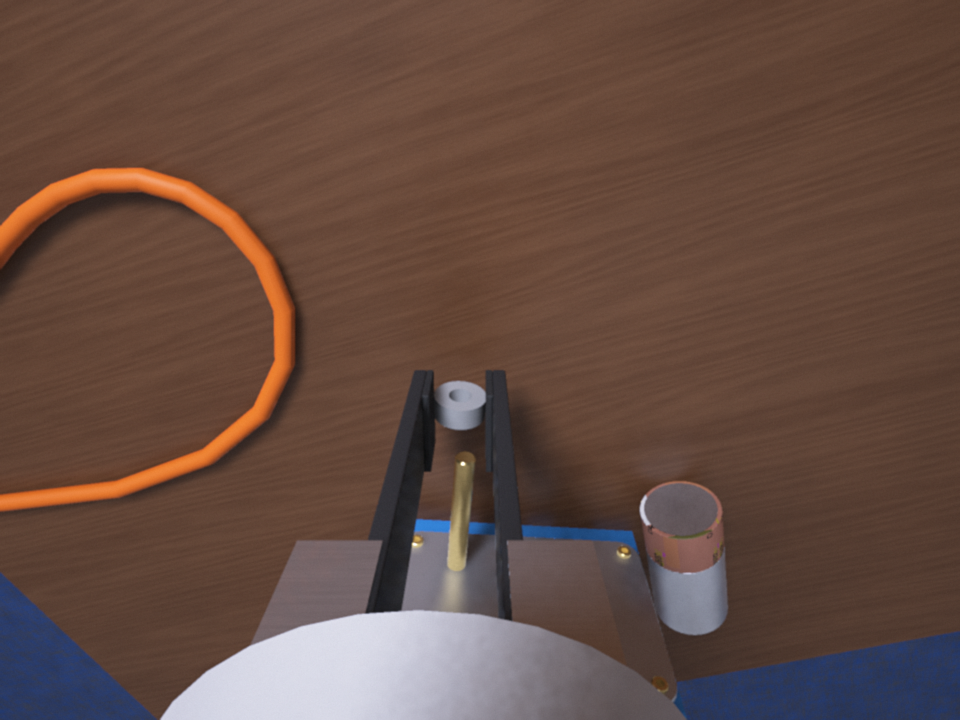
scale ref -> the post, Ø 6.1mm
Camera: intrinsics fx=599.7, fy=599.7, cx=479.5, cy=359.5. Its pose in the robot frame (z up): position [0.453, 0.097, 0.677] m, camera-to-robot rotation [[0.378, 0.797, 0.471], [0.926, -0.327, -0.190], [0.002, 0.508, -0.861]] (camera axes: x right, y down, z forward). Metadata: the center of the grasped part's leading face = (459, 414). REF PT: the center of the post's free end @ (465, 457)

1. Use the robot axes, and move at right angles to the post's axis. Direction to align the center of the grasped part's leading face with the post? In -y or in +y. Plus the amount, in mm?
2.4 mm +y
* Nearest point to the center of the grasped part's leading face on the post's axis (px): (468, 420)
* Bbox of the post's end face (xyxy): [456, 451, 474, 462]
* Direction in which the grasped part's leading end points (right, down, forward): [-0.07, 0.86, 0.51]
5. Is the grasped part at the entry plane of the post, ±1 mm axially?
No
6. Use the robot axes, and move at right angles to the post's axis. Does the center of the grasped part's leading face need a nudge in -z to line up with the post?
No
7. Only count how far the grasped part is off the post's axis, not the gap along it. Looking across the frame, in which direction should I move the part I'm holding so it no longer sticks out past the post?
To the right.
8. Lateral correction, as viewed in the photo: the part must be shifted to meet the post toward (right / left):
Right
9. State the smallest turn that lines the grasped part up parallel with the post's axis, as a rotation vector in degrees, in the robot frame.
[0, 0, -1]
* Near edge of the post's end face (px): (465, 462)
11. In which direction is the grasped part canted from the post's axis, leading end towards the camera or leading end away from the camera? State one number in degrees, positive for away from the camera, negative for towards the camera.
0
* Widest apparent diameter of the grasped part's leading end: 51 px
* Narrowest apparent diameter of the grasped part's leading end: 30 px
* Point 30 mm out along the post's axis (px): (472, 369)
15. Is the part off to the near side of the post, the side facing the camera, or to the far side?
far
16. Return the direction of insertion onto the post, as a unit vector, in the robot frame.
[0.89, -0.45, 0.00]
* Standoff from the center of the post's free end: 13.2 mm
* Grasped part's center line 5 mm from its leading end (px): (460, 400)
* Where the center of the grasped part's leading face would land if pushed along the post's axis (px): (456, 451)
